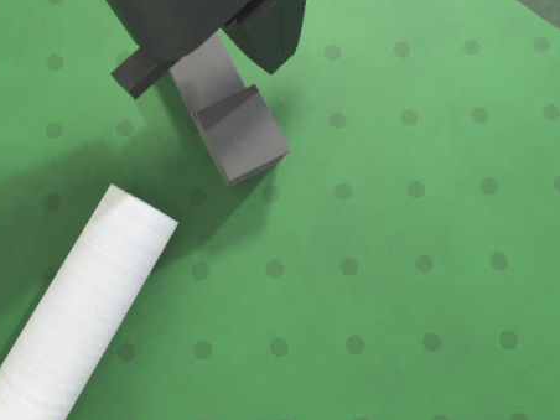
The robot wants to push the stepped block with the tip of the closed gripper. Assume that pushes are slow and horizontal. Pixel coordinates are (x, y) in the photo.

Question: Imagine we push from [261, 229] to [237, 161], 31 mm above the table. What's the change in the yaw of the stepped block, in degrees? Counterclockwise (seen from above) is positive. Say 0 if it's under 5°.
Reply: 0
